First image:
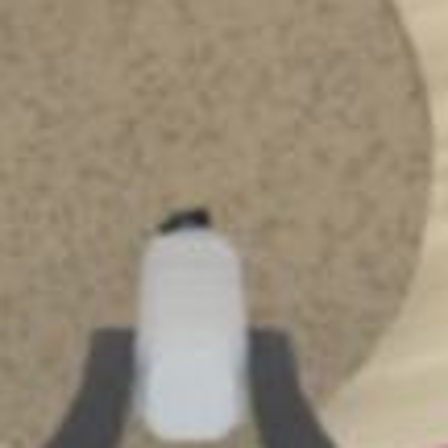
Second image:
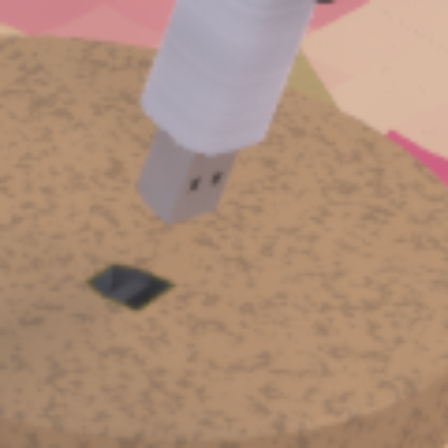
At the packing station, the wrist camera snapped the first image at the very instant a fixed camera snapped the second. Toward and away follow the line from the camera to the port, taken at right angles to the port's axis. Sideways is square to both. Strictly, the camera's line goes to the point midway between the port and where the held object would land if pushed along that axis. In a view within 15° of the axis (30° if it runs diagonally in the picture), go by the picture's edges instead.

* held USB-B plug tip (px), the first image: (191, 254)
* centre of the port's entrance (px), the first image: (189, 239)
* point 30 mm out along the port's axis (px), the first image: (146, 312)
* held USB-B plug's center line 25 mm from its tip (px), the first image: (191, 314)
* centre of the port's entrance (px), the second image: (128, 285)
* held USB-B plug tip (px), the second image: (171, 201)
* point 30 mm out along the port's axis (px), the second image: (163, 64)
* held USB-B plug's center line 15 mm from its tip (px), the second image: (209, 100)
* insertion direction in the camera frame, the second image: [-0.13, 0.85, 0.52]
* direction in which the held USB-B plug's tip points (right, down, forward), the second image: [-0.28, 0.76, 0.59]
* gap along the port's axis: 12 mm
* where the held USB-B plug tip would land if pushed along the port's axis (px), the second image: (156, 291)
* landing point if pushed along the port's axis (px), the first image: (206, 226)
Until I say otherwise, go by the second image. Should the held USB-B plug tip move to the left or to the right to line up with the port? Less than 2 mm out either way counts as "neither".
left
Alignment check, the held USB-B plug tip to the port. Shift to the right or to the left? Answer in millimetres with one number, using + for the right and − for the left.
-4
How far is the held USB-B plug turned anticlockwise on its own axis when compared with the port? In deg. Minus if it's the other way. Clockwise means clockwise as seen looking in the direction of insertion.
-15
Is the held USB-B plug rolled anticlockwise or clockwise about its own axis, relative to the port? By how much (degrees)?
15 degrees clockwise
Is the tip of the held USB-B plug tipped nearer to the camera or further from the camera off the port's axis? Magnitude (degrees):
6 degrees further
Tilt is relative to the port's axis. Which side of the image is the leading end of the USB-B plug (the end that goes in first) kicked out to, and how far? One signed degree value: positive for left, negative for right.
9°
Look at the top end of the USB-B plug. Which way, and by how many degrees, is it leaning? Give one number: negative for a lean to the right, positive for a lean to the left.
-9°
